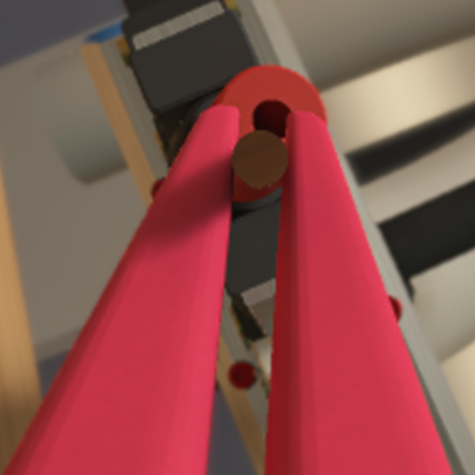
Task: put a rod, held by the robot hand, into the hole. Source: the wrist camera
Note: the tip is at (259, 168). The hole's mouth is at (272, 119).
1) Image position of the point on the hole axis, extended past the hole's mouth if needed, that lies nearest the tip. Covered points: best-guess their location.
(281, 111)

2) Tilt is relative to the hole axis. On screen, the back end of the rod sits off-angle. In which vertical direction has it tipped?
Down

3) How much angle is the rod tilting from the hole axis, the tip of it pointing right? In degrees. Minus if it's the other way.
12

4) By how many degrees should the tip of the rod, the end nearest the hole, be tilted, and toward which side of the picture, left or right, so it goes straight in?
12° to the left

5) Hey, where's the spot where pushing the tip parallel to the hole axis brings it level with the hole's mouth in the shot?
(251, 175)

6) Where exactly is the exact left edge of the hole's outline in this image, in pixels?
(251, 118)

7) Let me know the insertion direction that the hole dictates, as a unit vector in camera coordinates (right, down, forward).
[-0.23, 0.22, 0.95]

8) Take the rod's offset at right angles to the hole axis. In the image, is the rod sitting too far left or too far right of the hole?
Left

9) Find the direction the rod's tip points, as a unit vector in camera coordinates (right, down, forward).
[-0.01, 0.05, 1.00]

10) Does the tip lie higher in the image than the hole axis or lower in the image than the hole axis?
Lower

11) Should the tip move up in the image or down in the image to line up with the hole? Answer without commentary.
Up

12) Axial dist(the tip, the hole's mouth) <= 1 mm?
No

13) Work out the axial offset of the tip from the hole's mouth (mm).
4

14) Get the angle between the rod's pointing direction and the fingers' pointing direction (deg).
44
